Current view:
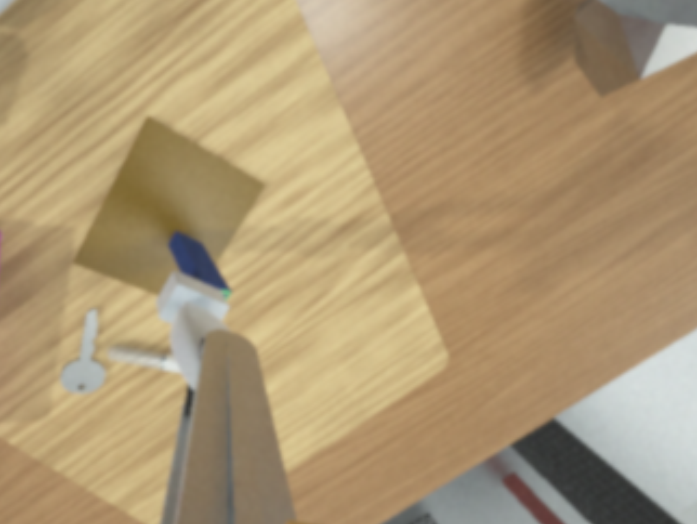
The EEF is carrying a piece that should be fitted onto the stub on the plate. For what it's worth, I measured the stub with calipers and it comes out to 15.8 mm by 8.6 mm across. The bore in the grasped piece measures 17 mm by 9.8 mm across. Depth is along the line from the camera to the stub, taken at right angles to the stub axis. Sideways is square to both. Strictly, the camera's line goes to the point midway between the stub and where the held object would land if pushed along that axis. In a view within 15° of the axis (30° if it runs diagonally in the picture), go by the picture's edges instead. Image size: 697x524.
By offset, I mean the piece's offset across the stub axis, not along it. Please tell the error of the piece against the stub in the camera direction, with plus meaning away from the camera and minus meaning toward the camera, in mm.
-4.5 mm

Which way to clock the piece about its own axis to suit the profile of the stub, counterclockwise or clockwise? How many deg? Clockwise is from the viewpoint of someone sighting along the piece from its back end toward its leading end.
1 degree clockwise

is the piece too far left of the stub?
yes

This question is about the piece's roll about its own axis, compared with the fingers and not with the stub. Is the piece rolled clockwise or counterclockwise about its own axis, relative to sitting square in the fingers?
clockwise

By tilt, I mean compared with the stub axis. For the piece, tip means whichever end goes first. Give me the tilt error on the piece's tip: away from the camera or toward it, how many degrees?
Away from the camera, 4°

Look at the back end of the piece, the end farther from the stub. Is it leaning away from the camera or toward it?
Toward it
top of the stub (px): [211, 293]
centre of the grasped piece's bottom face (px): [189, 296]
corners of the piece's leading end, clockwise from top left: [173, 269], [223, 291], [203, 322], [154, 302]
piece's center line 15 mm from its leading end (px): [195, 315]
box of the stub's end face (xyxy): [191, 278, 232, 308]
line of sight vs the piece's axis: 30 degrees
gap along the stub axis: 1.2 mm
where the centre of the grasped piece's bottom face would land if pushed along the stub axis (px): [188, 295]
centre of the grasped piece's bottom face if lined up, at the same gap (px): [212, 295]
